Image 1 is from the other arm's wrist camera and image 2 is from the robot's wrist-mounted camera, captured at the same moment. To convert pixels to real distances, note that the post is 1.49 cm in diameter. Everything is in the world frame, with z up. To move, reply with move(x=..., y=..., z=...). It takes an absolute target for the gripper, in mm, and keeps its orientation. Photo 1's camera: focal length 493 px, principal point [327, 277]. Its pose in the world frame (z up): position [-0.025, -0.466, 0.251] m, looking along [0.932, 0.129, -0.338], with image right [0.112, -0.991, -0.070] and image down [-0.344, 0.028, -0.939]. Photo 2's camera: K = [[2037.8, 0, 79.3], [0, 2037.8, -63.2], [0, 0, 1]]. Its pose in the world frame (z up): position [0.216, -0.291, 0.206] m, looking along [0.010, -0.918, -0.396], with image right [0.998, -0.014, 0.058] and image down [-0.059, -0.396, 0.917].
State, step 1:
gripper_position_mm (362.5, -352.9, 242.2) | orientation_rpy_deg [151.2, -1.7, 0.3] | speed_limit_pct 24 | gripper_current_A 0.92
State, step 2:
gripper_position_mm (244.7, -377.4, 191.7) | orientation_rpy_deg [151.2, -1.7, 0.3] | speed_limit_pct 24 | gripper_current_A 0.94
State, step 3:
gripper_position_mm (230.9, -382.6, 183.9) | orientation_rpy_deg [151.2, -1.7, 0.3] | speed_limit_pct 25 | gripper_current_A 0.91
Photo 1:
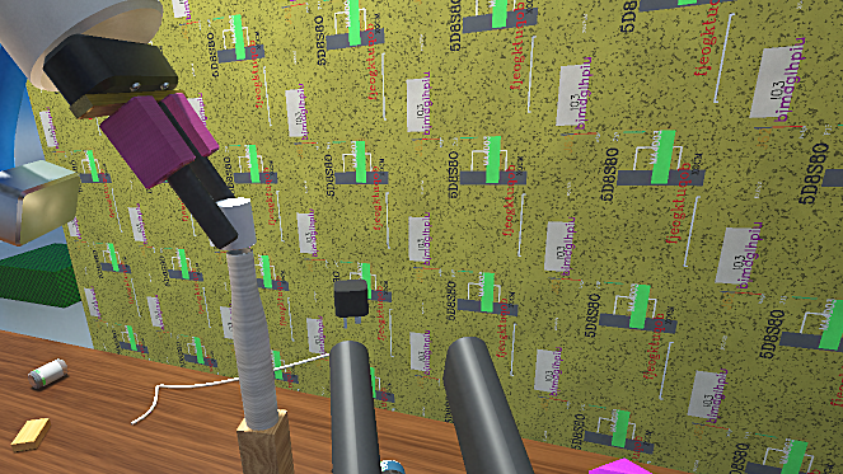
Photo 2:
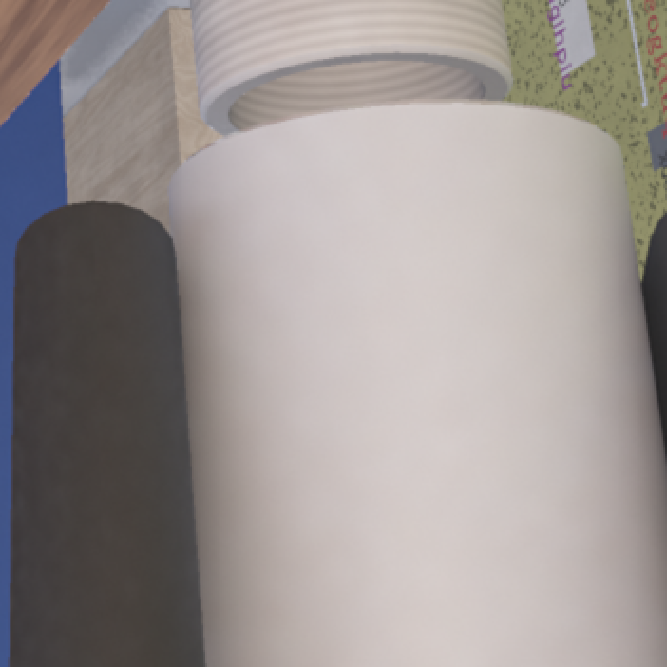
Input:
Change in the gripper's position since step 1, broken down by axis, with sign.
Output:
(-131.6, -29.7, -58.3)
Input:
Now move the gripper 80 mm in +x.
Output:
move(x=310.9, y=-382.6, z=183.9)
